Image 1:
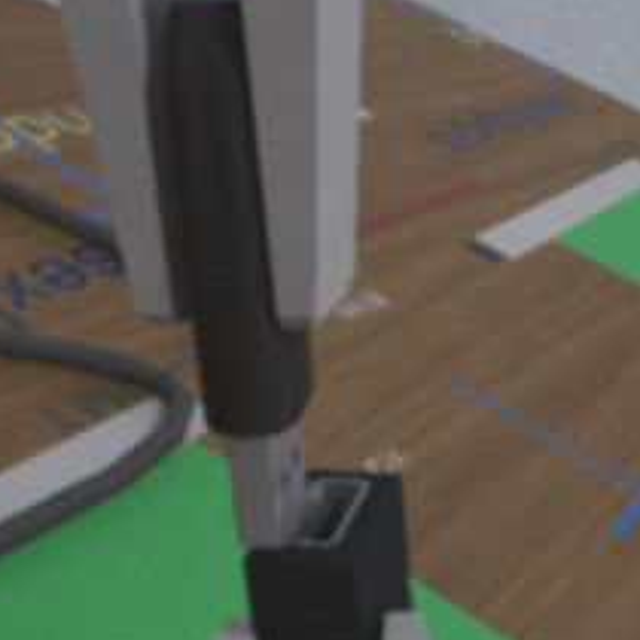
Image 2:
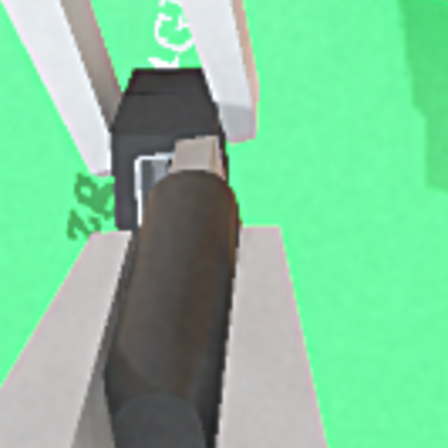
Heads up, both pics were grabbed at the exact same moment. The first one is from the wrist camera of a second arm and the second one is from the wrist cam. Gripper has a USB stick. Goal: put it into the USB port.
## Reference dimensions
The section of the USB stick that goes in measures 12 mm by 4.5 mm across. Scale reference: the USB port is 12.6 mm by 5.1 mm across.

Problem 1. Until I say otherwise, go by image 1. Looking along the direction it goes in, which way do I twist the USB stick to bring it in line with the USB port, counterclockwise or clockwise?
Twist it 7.0° clockwise.

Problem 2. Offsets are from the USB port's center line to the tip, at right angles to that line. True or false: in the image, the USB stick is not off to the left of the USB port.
False

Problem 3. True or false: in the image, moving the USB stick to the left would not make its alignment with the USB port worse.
False

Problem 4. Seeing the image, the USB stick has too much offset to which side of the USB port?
The left

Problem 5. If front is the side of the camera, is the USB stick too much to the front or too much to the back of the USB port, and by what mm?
Too much to the front, 1 mm.

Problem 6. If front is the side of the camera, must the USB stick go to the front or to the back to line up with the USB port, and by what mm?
To the back, 1 mm.

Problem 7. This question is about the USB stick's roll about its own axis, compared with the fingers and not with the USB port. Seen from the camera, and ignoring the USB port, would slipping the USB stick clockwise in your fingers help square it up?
Yes
